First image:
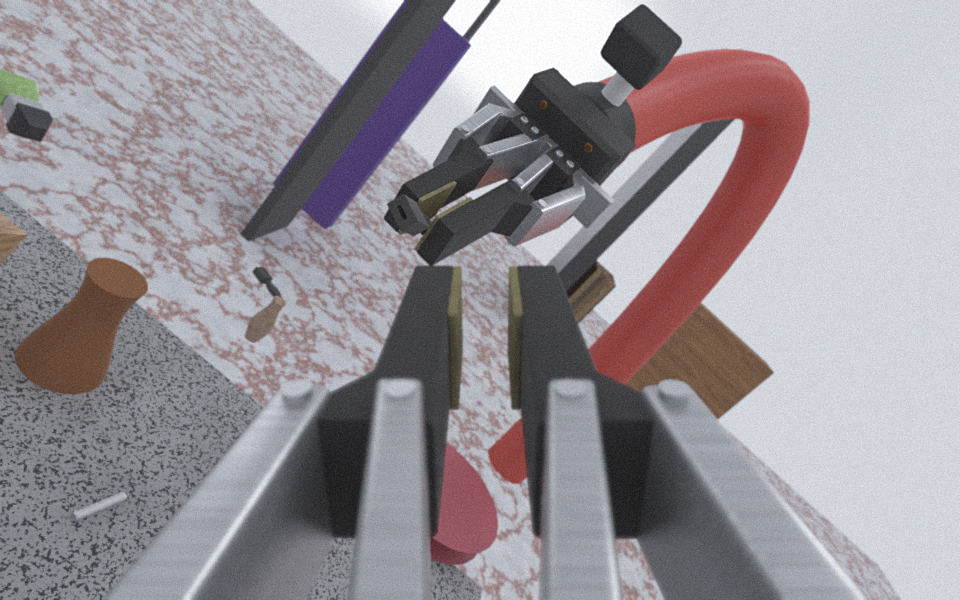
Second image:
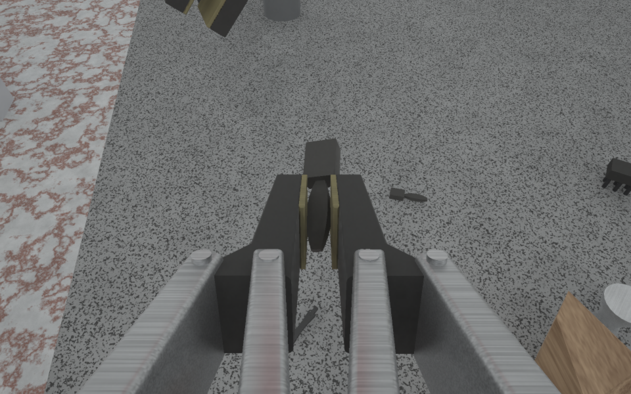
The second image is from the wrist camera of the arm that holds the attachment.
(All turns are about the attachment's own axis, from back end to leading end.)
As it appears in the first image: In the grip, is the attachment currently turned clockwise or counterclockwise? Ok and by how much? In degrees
clockwise, 16 degrees
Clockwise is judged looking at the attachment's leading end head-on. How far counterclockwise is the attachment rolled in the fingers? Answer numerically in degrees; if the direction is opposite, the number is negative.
-16
